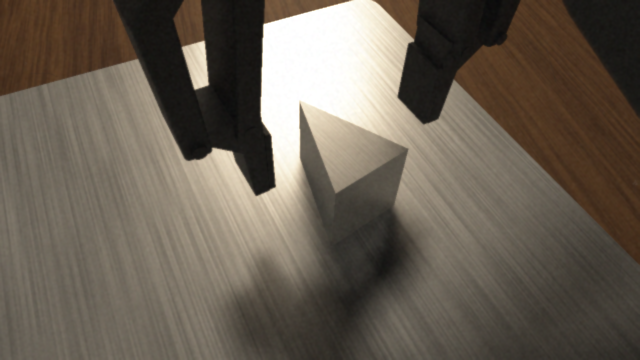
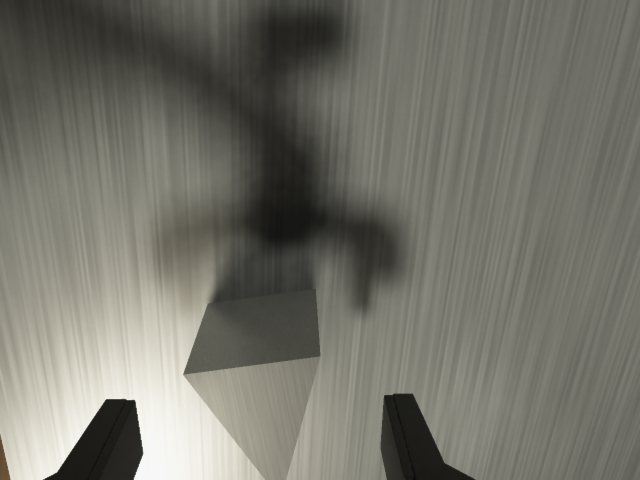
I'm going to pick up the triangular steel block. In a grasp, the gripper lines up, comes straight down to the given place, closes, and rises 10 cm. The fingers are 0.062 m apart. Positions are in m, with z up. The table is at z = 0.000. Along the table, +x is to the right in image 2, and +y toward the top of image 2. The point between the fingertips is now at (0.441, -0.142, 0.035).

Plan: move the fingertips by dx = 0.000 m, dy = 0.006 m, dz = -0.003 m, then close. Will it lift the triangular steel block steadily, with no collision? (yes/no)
yes

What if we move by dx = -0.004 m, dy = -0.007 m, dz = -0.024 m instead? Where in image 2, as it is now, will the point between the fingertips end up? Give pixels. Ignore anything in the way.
(256, 385)

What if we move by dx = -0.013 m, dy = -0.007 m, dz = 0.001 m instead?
(211, 449)

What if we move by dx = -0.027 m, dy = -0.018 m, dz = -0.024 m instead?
(182, 417)
